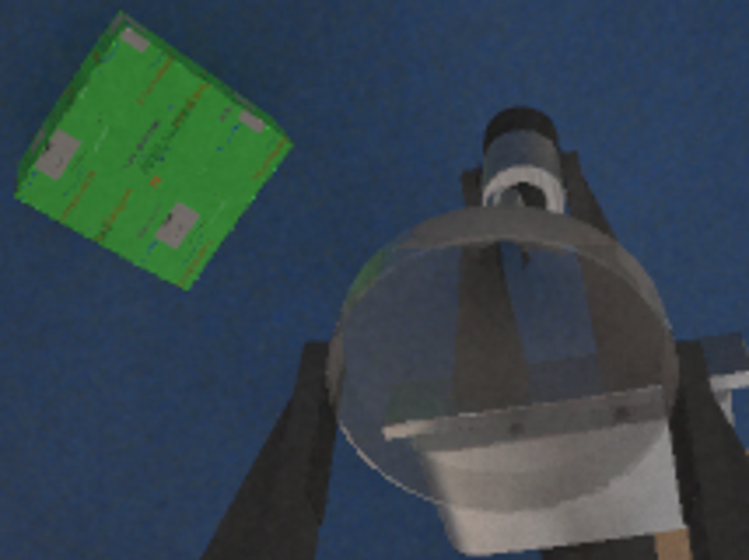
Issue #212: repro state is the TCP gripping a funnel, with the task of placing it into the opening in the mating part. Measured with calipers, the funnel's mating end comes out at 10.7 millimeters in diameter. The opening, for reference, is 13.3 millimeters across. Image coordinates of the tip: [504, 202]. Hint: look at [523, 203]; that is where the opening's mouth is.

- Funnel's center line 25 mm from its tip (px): [504, 251]
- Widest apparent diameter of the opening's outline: 49 px
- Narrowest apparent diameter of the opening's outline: 41 px
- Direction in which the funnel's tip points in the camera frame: [-0.01, -0.54, 0.84]
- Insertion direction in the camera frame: [-0.01, -0.65, 0.76]
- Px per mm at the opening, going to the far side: 3.1
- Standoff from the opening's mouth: 19.8 mm
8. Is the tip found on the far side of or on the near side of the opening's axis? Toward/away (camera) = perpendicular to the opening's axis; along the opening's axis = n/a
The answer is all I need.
Near side
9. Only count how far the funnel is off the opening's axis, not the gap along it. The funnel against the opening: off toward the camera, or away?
toward the camera
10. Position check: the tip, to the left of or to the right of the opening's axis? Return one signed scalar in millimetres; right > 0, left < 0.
-4.7
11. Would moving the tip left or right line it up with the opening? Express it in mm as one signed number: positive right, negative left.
4.7
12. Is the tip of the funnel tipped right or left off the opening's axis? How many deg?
0°
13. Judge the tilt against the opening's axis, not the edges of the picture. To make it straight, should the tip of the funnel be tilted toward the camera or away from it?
The tip should be tilted 8° toward the camera.
